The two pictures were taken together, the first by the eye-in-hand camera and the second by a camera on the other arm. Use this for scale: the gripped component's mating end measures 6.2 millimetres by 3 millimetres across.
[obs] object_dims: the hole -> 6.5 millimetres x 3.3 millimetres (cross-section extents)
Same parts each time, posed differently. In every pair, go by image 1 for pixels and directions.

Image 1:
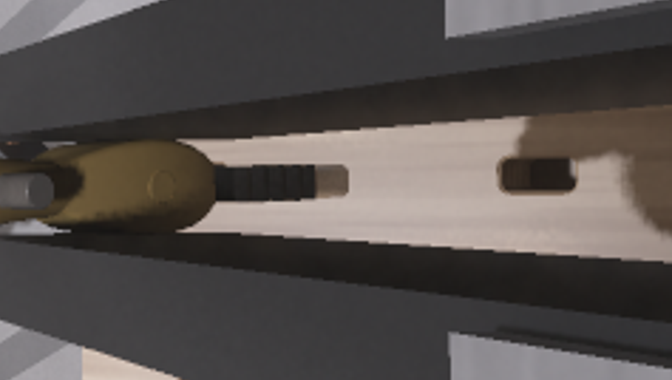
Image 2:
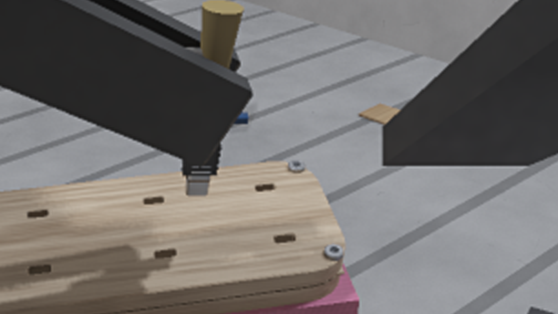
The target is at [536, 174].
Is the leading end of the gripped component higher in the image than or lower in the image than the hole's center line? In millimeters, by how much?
Lower, 1 mm
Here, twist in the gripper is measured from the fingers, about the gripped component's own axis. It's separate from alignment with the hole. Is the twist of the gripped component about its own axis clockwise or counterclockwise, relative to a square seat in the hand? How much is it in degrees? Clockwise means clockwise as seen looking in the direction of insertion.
0°
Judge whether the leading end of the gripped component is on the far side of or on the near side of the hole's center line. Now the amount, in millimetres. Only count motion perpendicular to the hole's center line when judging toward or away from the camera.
Far side, 10 mm

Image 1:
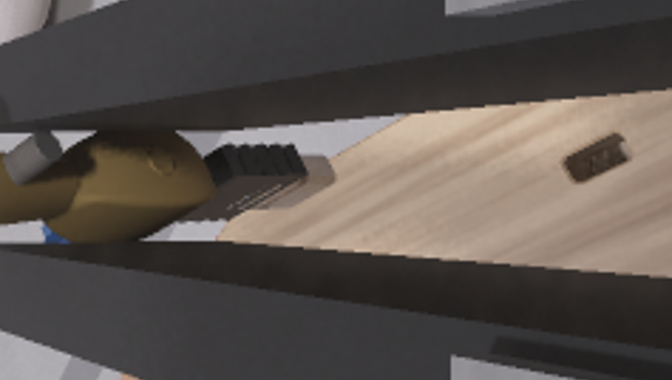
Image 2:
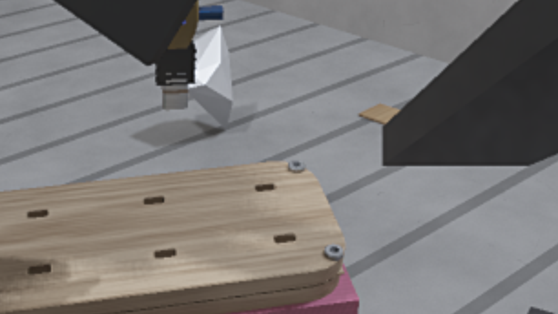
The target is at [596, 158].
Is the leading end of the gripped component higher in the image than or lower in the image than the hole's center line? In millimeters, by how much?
Lower, 2 mm
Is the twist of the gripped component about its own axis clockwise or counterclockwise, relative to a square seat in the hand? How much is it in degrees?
Counterclockwise, 27°
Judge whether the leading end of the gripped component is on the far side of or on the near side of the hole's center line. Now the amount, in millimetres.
Far side, 4 mm
